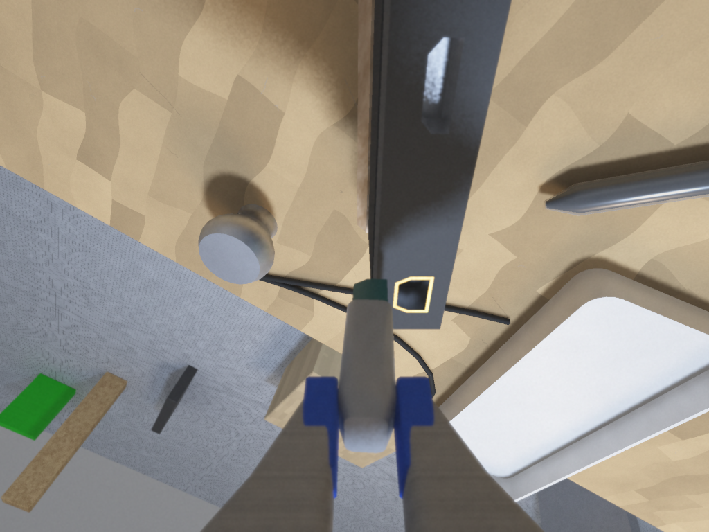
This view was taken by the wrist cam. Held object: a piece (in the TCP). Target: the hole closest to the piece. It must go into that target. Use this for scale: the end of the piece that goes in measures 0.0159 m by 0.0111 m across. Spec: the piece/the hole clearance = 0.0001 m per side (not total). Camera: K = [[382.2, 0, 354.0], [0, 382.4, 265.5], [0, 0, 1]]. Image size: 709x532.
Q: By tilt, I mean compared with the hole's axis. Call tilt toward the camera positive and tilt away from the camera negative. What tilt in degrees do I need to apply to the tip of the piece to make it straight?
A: +7°
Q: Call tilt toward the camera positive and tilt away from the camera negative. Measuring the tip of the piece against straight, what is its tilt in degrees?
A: -7°
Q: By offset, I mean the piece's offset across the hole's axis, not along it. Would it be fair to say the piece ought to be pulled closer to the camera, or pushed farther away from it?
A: pushed
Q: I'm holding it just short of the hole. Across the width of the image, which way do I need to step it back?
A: To the right.
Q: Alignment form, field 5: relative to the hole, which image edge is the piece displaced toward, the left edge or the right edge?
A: Left edge
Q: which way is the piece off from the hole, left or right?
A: left
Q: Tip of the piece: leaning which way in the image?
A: Right
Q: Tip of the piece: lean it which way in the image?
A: Left
